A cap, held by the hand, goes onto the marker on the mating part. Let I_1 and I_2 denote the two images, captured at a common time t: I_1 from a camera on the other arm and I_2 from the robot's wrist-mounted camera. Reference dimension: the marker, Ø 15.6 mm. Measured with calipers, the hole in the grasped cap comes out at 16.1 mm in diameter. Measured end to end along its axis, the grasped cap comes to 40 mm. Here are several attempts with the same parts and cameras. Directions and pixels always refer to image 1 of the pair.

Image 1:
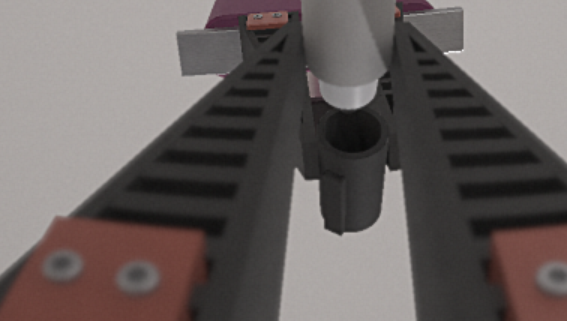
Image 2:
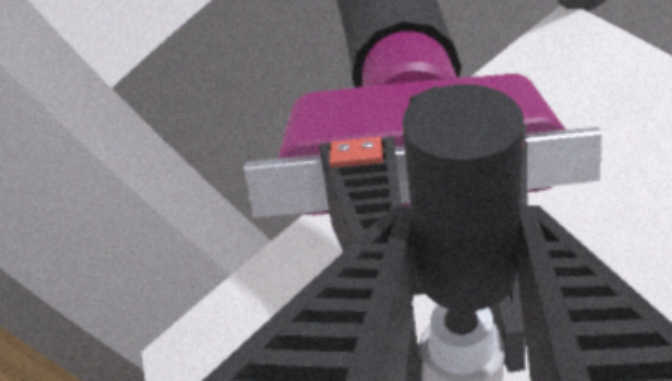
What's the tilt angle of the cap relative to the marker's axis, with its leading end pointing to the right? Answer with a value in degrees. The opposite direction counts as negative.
0
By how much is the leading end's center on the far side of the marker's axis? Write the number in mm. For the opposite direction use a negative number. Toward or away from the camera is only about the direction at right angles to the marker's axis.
1.2
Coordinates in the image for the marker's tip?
(348, 106)
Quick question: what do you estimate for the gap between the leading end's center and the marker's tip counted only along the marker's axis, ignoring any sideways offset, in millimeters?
11.5 mm

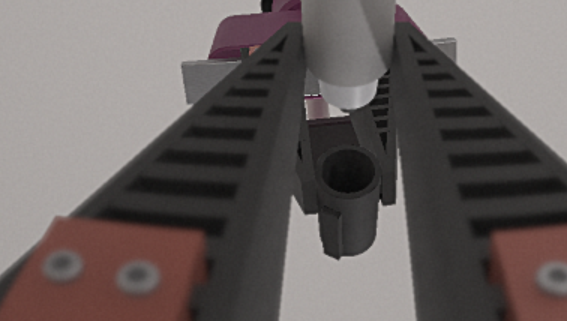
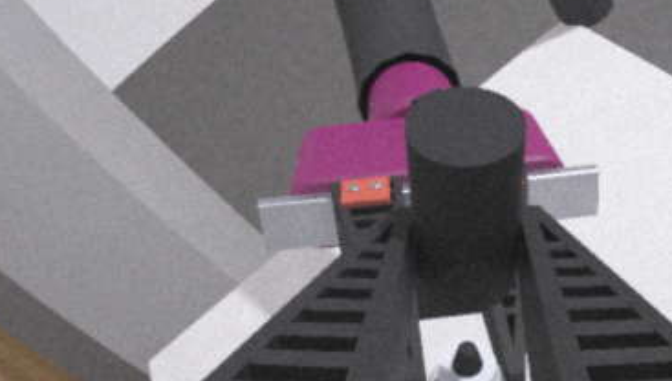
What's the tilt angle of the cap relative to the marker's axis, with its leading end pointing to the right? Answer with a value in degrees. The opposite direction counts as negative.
0
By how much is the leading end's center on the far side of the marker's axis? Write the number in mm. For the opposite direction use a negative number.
0.0
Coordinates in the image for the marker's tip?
(348, 106)
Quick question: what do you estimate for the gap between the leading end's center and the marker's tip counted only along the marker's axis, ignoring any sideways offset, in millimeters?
29.9 mm

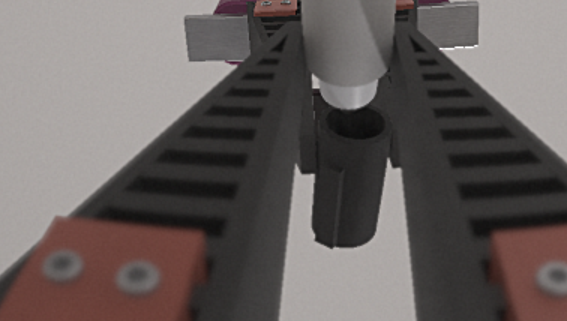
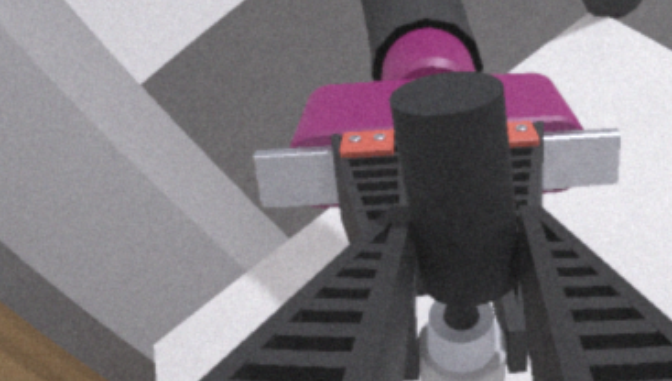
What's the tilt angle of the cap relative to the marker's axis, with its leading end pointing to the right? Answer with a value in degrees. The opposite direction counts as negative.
5
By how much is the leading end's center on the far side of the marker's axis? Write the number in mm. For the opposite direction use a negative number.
0.1
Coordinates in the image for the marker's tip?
(348, 106)
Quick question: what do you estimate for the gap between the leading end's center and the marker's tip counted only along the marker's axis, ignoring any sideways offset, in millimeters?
6.4 mm

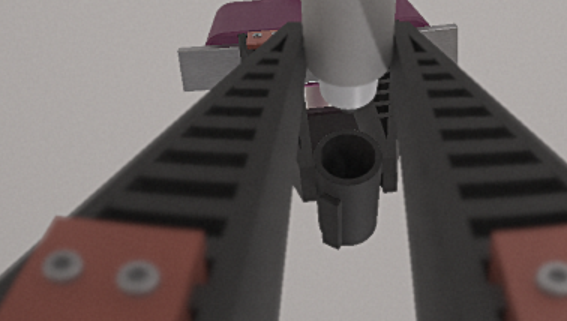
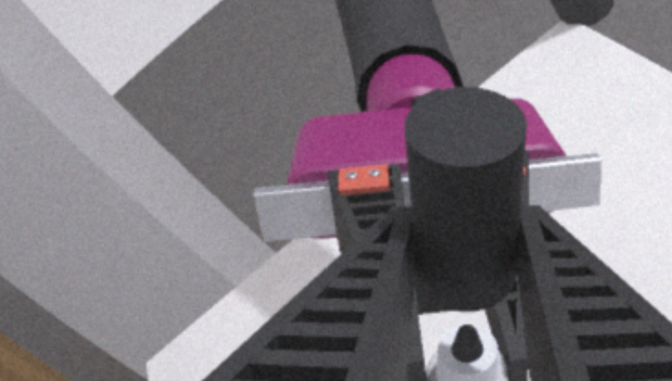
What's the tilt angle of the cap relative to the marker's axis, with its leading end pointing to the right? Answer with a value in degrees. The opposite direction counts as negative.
0
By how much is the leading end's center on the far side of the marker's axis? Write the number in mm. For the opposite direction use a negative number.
0.2
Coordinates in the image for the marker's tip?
(348, 106)
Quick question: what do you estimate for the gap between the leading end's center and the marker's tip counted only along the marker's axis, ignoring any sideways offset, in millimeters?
22.5 mm
